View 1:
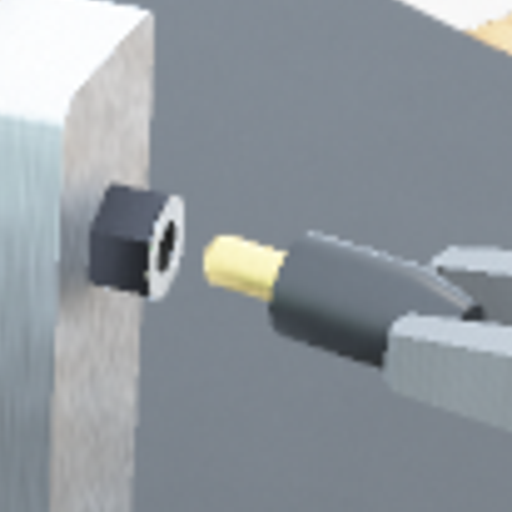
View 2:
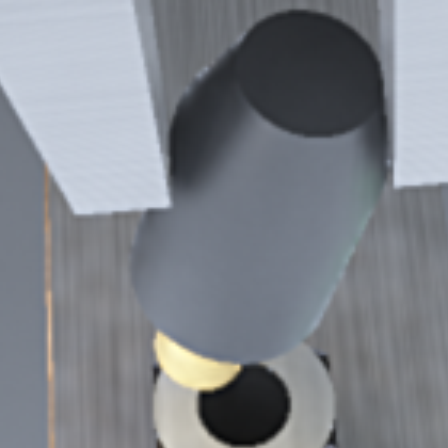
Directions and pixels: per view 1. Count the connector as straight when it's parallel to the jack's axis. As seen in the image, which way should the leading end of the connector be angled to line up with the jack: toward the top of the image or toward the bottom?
bottom

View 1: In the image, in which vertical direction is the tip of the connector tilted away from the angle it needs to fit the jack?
Up

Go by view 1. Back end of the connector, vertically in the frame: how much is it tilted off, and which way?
5°, down

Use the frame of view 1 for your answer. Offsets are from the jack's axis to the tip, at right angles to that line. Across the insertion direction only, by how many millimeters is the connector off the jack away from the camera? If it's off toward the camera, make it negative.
+3.1 mm

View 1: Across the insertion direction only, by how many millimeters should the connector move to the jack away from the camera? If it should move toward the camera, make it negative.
-3.1 mm

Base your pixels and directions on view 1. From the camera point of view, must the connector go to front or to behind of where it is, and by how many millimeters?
To front, 3.1 mm

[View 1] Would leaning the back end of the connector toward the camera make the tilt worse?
Yes

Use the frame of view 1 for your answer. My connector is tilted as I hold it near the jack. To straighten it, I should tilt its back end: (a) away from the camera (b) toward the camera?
a

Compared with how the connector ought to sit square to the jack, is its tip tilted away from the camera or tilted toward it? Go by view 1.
Away from the camera
